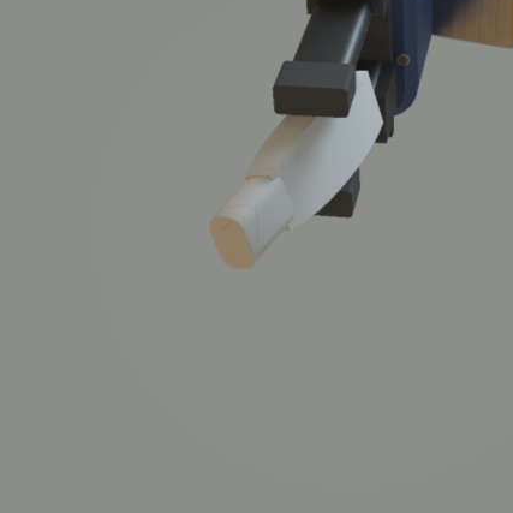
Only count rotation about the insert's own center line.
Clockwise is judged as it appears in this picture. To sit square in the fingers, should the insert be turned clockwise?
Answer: Yes
